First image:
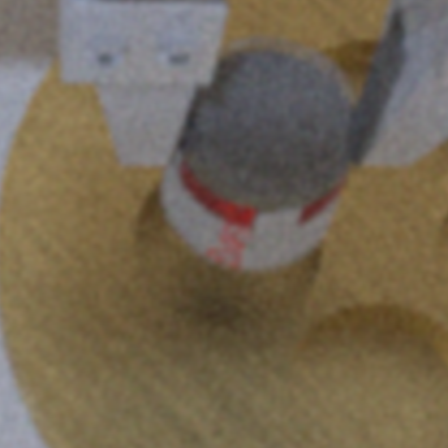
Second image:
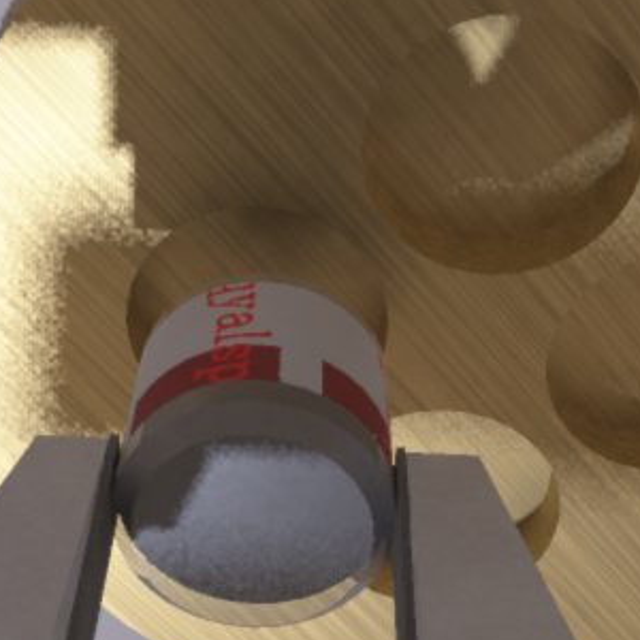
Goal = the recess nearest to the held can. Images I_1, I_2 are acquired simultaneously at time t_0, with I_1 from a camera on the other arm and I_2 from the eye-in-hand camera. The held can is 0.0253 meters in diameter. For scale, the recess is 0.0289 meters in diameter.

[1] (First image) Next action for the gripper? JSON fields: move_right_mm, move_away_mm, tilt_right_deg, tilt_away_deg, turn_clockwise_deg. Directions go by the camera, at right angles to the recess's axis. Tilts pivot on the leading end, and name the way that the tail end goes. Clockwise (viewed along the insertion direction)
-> {"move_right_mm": -1.0, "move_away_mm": -1.1, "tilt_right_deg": 0, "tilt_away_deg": 0, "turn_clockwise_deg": 0}
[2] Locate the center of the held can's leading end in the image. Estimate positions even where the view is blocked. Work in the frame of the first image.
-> (245, 203)
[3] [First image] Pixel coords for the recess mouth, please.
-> (228, 240)
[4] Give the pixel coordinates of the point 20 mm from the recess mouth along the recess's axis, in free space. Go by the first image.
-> (245, 175)
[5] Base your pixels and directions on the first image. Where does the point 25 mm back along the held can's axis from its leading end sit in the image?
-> (270, 114)
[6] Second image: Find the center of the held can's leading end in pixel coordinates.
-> (263, 370)
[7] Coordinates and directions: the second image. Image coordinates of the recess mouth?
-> (256, 324)
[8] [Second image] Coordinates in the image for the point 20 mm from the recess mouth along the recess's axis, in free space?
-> (246, 429)
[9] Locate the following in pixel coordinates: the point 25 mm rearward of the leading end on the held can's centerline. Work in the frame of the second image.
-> (252, 523)
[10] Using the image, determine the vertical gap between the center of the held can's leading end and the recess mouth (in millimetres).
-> 10.4 mm
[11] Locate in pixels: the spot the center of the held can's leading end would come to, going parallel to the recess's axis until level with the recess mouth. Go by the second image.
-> (268, 318)
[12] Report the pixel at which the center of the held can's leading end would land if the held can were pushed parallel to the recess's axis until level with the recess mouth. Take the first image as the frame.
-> (236, 236)
